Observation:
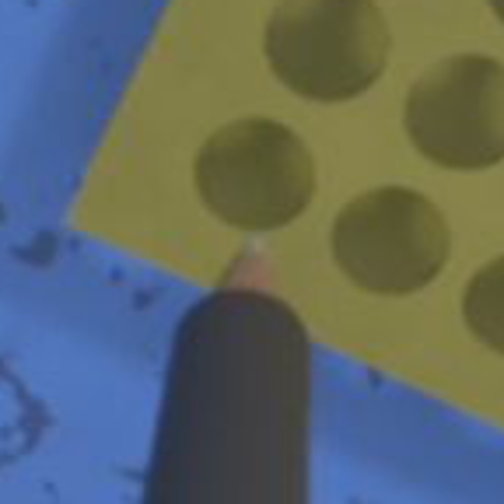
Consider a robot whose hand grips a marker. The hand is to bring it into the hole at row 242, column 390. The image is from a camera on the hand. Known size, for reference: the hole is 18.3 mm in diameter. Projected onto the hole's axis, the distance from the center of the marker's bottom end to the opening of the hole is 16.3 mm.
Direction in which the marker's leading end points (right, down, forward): [0.00, -0.43, 0.90]
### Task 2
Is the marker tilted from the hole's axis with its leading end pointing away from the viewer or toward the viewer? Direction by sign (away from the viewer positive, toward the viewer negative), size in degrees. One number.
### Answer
0
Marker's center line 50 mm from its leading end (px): (234, 413)
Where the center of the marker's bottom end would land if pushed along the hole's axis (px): (257, 197)
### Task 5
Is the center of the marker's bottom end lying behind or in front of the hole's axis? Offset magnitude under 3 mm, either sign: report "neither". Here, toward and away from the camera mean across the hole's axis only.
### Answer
In front
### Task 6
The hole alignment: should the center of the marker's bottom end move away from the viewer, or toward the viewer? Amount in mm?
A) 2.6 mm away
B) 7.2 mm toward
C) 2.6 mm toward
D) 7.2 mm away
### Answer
D
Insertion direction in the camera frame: [0.00, -0.43, 0.90]
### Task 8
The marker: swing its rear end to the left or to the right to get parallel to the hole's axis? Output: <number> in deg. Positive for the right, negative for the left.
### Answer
0
